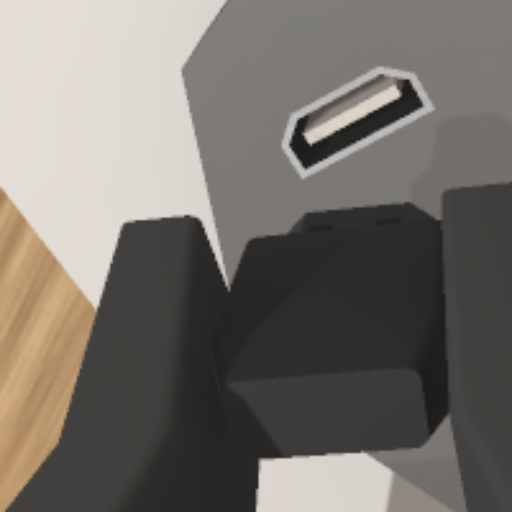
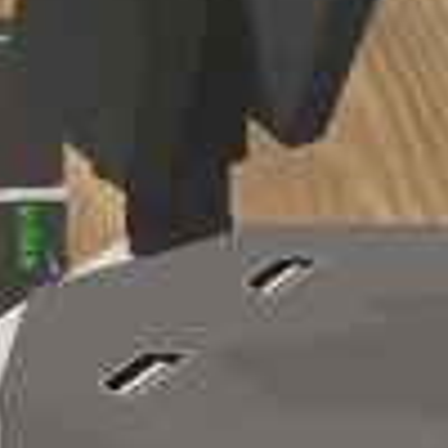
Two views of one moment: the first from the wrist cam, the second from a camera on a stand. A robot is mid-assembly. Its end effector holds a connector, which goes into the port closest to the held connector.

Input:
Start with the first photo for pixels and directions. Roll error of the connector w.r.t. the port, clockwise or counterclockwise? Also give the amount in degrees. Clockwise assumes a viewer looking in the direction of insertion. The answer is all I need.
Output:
clockwise, 22 degrees

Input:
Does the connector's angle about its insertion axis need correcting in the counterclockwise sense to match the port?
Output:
Yes.

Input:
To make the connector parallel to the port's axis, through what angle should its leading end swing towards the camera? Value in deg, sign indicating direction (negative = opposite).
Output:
1

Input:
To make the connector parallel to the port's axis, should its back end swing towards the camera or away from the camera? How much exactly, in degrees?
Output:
away, 1 degree

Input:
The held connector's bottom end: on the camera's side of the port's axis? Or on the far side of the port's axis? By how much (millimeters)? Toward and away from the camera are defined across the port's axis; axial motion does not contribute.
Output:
far side, 4.1 mm

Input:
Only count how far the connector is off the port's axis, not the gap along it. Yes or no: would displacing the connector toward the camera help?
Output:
Yes
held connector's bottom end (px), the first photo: (361, 228)
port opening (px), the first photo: (351, 117)
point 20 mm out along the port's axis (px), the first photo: (333, 194)
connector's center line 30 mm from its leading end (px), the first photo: (328, 397)
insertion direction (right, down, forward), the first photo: [0.06, -0.52, 0.85]
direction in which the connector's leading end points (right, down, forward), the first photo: [0.06, -0.50, 0.86]
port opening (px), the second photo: (142, 371)
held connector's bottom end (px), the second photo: (175, 242)
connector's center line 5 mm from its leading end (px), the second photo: (173, 201)
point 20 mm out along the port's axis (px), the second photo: (136, 212)
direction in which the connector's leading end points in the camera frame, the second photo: [0.01, 0.94, 0.33]
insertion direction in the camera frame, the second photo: [0.00, 0.94, 0.34]
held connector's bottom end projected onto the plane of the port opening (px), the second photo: (179, 377)
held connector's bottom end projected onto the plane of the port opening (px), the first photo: (373, 160)

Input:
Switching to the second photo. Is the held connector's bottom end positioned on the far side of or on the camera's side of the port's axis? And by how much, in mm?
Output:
camera's side, 2.7 mm

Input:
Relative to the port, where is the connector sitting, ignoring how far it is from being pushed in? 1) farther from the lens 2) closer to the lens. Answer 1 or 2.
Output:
2
